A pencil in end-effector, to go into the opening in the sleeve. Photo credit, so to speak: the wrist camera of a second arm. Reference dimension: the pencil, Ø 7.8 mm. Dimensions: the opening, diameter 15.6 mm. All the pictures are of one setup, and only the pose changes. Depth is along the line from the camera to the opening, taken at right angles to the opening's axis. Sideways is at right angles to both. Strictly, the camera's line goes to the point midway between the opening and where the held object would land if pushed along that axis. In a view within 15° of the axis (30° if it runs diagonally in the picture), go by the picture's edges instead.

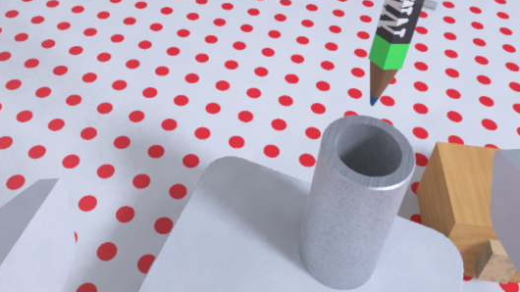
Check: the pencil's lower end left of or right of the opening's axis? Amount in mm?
left, 2.0 mm
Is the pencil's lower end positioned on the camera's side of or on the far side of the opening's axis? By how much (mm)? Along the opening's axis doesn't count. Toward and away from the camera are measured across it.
camera's side, 1.3 mm
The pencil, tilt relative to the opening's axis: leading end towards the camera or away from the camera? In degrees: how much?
towards, 2.9 deg
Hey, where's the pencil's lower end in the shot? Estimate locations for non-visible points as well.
(371, 104)
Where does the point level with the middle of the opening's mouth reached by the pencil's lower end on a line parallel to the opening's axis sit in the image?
(358, 150)
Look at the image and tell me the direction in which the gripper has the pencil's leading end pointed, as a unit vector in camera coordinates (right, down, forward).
[-0.09, 0.82, 0.56]

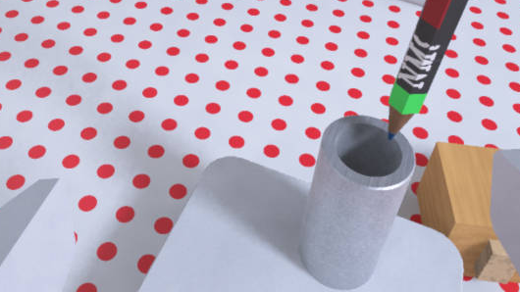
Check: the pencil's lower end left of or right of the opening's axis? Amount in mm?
right, 3.8 mm
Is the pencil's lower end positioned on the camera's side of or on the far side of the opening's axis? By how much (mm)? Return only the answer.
far side, 5.3 mm
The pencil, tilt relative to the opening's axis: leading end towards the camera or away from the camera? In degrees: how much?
away, 1.2 deg
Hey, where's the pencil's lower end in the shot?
(389, 138)
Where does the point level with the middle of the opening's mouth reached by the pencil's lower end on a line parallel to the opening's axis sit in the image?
(389, 139)
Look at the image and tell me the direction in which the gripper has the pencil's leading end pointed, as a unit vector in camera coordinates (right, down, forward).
[-0.08, 0.78, 0.62]

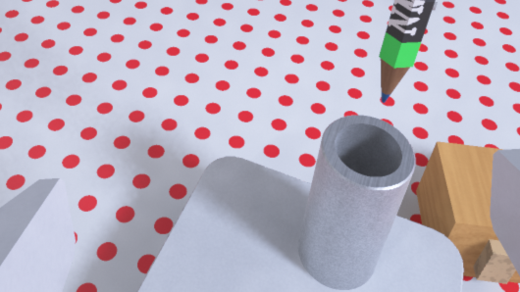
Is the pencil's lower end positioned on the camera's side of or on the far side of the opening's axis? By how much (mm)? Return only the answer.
camera's side, 0.9 mm
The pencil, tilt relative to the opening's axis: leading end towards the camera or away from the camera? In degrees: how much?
0.0 deg
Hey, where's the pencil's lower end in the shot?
(383, 101)
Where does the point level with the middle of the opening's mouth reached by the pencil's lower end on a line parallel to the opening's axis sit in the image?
(367, 152)
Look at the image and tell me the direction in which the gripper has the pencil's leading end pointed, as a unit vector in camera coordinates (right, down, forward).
[-0.06, 0.80, 0.60]

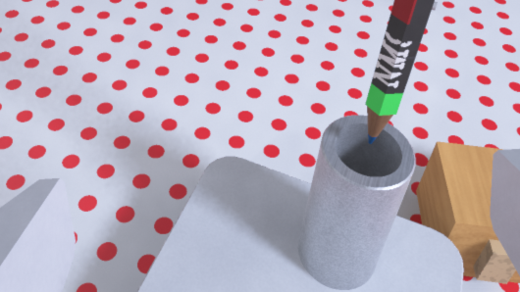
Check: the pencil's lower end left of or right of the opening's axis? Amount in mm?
0.0 mm
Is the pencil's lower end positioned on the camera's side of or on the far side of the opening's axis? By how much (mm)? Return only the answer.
0.0 mm
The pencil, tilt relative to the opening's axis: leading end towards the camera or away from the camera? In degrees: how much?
0.0 deg
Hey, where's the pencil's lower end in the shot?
(370, 142)
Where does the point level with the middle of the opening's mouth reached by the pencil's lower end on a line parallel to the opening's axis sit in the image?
(368, 149)
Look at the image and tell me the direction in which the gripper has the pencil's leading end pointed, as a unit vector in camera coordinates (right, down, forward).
[-0.06, 0.80, 0.60]
